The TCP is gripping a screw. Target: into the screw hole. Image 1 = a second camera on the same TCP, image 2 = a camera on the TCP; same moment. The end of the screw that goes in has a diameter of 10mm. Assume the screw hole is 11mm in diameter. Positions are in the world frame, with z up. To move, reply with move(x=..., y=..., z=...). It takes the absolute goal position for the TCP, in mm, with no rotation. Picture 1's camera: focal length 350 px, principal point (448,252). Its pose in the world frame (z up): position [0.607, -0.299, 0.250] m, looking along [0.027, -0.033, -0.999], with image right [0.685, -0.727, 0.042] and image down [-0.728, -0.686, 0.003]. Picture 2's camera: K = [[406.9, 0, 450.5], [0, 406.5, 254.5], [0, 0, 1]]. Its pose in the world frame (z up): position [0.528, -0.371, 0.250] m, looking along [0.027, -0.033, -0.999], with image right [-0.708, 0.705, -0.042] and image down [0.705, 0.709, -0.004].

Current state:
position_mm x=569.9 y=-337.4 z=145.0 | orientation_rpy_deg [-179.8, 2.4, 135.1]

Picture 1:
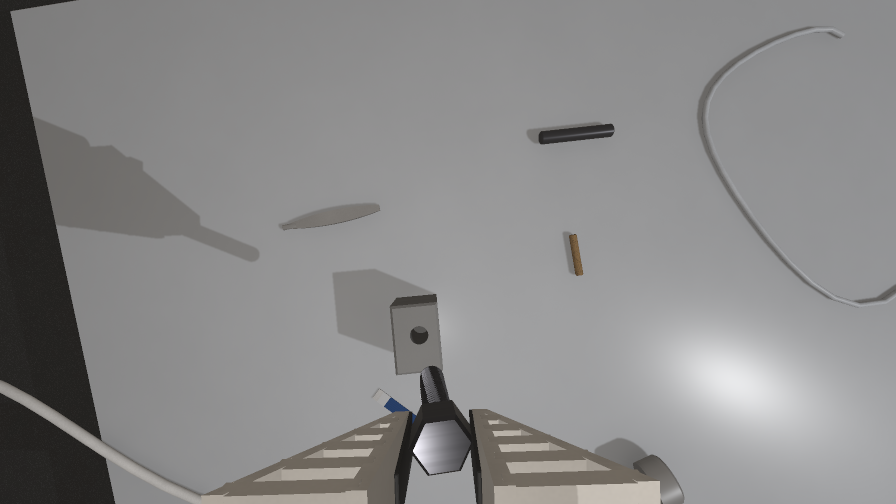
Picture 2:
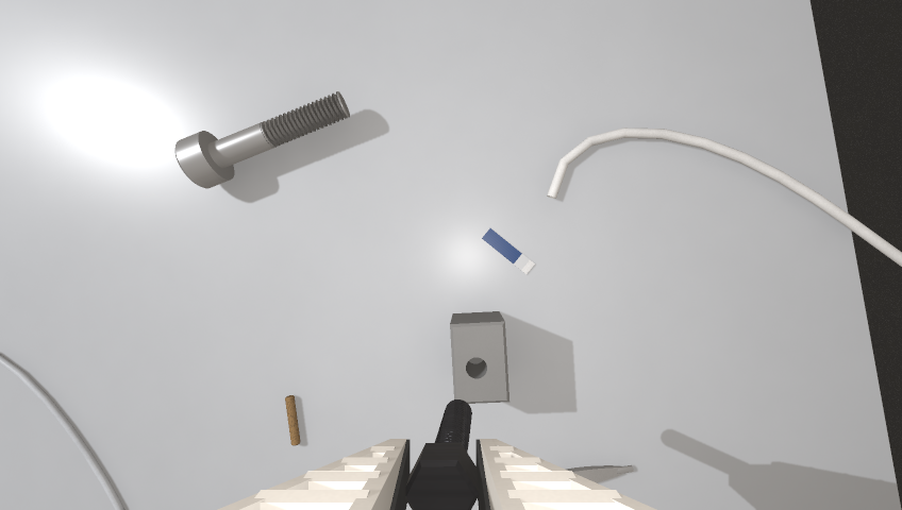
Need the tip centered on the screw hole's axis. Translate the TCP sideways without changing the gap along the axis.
move(x=565.8, y=-330.6, z=145.0)

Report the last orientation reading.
[-179.8, 2.4, 135.1]
